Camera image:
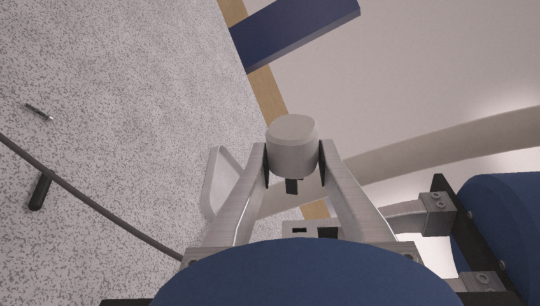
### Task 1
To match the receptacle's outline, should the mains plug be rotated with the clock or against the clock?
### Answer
against

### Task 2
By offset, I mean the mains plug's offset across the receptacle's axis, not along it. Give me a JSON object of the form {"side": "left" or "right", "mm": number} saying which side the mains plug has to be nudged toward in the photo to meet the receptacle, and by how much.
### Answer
{"side": "right", "mm": 1.4}

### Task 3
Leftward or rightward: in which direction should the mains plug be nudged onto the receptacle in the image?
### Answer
Rightward

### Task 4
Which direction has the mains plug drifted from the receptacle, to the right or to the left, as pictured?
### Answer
It has drifted to the left.

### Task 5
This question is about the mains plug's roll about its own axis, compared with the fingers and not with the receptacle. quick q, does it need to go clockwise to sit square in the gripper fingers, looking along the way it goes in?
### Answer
no

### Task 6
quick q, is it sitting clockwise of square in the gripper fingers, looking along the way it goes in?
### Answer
yes

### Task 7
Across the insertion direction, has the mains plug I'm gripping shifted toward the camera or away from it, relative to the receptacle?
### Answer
It has shifted away from the camera.
